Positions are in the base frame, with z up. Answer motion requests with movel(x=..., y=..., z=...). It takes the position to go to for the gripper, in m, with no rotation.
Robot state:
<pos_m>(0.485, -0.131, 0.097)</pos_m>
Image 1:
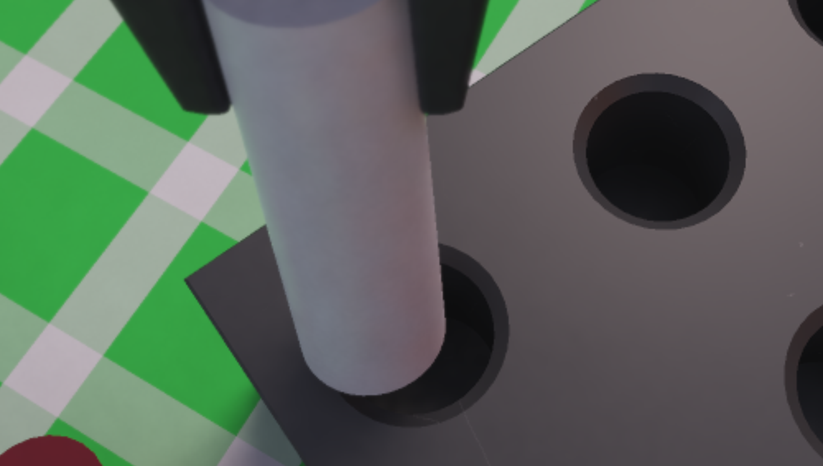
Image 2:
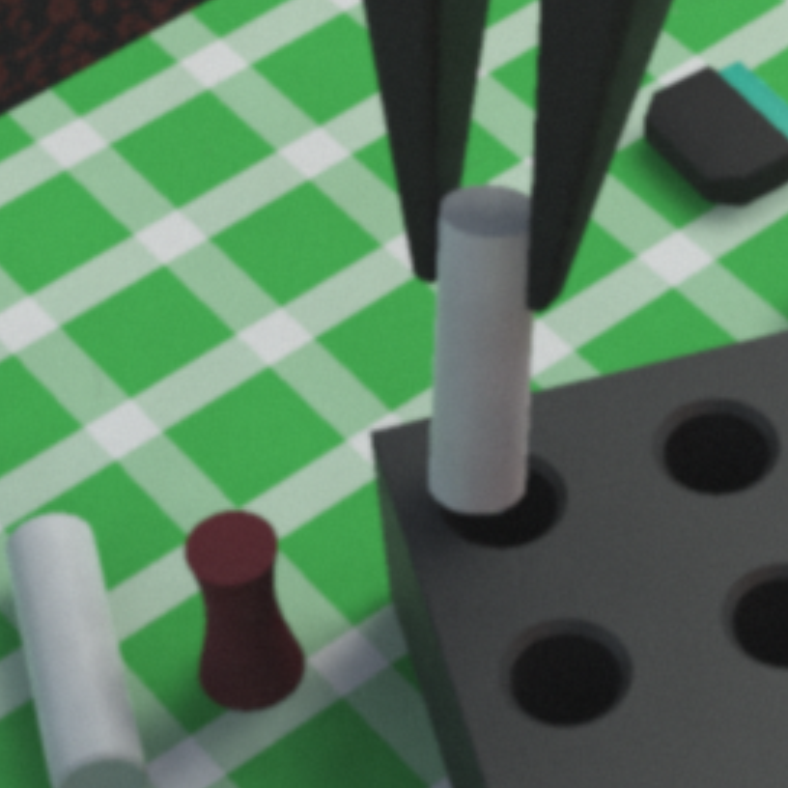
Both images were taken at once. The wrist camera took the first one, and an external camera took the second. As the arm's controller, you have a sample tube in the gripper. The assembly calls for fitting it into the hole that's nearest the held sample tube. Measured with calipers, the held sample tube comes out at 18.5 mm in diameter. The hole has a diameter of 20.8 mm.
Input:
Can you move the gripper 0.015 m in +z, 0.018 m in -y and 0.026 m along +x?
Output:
movel(x=0.511, y=-0.149, z=0.112)
